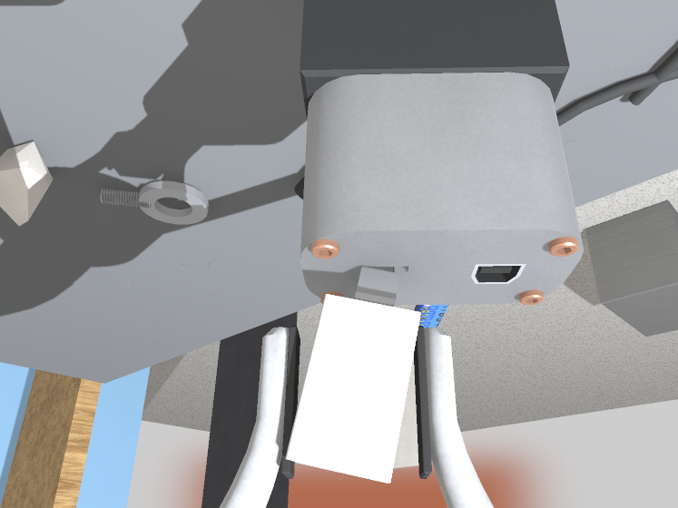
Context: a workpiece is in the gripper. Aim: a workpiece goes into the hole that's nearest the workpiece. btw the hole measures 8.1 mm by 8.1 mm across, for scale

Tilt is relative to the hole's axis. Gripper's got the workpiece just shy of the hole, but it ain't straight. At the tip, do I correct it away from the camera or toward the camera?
Away
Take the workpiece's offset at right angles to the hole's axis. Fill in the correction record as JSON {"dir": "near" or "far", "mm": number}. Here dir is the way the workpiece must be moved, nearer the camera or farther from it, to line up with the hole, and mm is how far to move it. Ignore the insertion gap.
{"dir": "far", "mm": 1}
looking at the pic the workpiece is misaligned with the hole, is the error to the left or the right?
to the left
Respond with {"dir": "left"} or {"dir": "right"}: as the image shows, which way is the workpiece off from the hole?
{"dir": "left"}
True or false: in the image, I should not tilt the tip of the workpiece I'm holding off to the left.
False
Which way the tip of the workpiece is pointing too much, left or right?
It points too much to the right.
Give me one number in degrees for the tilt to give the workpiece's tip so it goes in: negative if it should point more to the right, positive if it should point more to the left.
+12.3°
